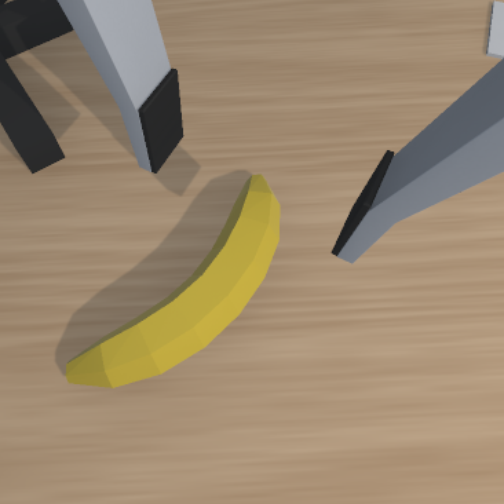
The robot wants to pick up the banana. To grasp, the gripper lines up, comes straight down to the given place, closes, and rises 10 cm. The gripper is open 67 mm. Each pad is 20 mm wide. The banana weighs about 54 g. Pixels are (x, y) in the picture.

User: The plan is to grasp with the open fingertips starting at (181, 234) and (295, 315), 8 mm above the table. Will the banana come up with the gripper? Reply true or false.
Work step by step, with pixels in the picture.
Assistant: Way in: clear.
The fingers overlap it by 16 mm from their tips.
Width at the pads: 29 mm
Once gripped, the pads press on it about 5° from head-on.
Weight: about 54 g
Center of mass: (204, 286), 17 mm horizontally from the middle of where it's gripped
The pads can hold that.
Answer: true
